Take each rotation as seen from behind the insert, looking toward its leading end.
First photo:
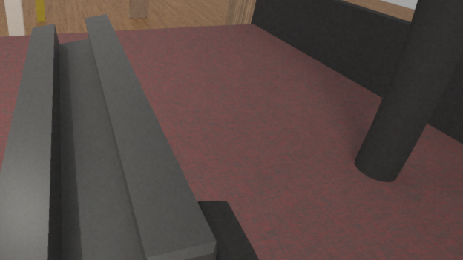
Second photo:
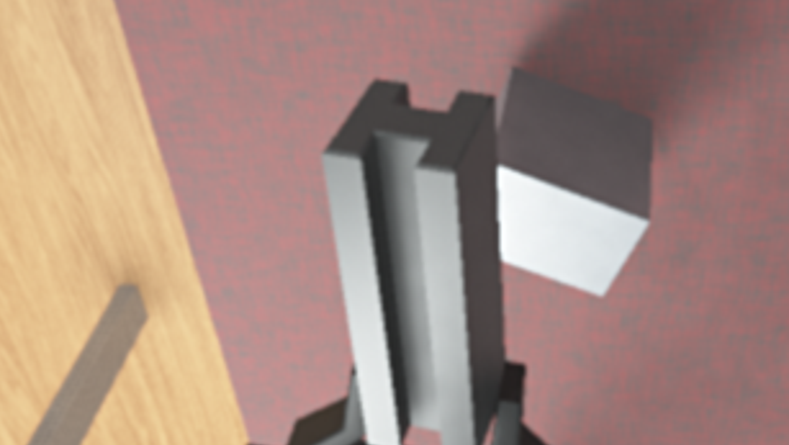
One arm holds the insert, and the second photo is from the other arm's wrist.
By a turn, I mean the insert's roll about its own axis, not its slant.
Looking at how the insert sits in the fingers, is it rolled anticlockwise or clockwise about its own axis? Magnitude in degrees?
Anticlockwise, 9°
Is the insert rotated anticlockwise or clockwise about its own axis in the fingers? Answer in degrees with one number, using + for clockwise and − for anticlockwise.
-9
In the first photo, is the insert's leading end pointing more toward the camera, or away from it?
Away
